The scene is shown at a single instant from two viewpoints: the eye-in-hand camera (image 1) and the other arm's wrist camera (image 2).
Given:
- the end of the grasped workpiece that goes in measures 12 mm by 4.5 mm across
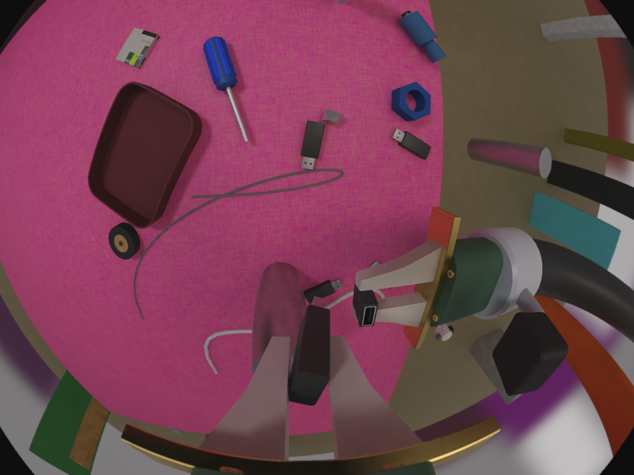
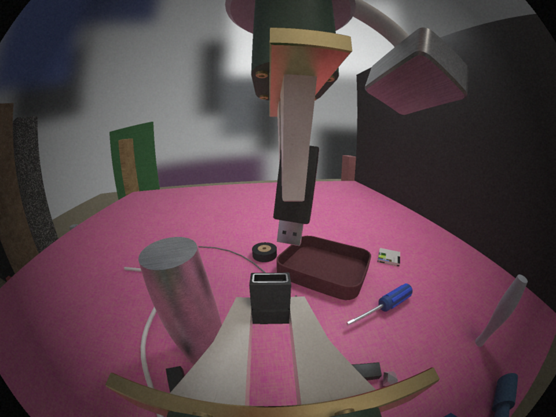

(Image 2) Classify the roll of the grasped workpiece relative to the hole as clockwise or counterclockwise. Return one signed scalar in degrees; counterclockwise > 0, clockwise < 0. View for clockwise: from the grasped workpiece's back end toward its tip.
-16
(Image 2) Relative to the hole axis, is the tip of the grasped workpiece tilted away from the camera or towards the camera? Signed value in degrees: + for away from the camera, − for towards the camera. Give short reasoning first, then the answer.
Tip at [288, 242]
20 mm back along its center line: [294, 204]
If it were straight, that would be at [289, 204]
The difference has a component of 1.0 px away from the camera
At about 0.5 px/mm, that's 1.0 / 0.5 = 2.0 mm
Its back end leans asin(2.0 / 20) = 6° that way, so its tip points towards the camera
So: -6
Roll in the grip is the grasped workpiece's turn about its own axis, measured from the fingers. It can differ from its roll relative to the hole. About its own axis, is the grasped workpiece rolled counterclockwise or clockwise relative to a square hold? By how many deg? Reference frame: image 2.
Clockwise, 16 deg
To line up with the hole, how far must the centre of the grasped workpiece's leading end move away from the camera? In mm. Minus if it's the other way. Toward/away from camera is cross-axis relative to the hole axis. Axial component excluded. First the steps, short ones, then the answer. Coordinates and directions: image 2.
Image 2: tip at [288, 242], hole at [270, 277]
Image 1: tip at [315, 307], hole at [368, 316]
Let g be the gap along the axis, d the offset away from image 2's camera, and s the offset to the right in image 2
s ≈ 8.0 mm
In image 2 it looks 17.7 mm out along the axis: 0.82 g + 0.57 d - 0.03 s = 17.7
In image 1 it looks -22.4 mm across the axis (right is positive): -0.9 d + 0.43 s = -22.4
Solving: g = 1.9 mm, d = 28.7 mm
So: -28.7
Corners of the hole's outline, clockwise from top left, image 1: [365, 307], [375, 306], [371, 324], [362, 325]
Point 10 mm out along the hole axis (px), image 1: [373, 329]
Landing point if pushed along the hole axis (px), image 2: [288, 246]
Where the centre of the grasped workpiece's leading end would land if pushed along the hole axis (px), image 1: [315, 304]
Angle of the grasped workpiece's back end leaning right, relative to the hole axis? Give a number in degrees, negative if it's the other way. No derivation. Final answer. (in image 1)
-4
